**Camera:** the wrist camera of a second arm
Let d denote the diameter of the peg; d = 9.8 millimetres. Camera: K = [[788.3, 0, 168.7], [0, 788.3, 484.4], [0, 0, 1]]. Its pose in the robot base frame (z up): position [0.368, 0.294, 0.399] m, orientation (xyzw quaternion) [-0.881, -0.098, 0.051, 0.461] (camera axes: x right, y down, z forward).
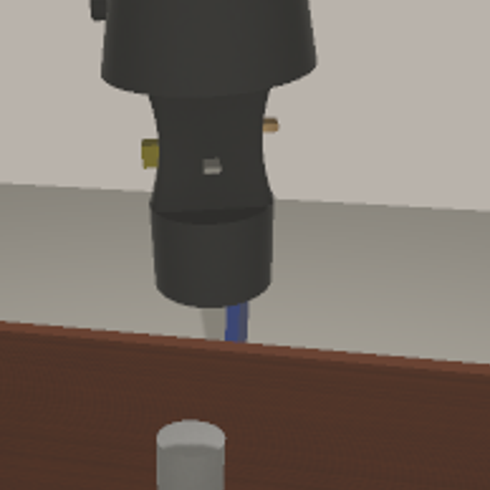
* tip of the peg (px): (191, 438)
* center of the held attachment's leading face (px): (213, 280)
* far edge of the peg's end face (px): (191, 420)
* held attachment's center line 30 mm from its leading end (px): (206, 17)
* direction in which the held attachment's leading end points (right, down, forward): [0.06, 0.75, 0.66]
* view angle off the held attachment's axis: 63°
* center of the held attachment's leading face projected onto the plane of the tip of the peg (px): (208, 424)
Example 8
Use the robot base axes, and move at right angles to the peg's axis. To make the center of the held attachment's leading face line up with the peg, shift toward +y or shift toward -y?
-y
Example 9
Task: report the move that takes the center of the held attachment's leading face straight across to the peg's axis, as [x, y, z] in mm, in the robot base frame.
[-1.7, -4.2, 0.0]
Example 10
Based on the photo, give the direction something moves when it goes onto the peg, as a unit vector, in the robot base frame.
[0.00, 0.01, -1.00]
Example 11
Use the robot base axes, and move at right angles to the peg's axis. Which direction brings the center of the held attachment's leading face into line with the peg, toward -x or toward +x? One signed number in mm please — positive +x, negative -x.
-1.7
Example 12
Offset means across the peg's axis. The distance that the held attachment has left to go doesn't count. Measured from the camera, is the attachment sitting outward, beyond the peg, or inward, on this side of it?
Outward
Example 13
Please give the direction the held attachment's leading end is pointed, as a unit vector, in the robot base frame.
[0.03, 0.12, -0.99]
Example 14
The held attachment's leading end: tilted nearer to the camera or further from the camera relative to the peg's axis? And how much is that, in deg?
further, 6°
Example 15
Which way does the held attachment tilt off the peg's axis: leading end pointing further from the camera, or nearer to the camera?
further
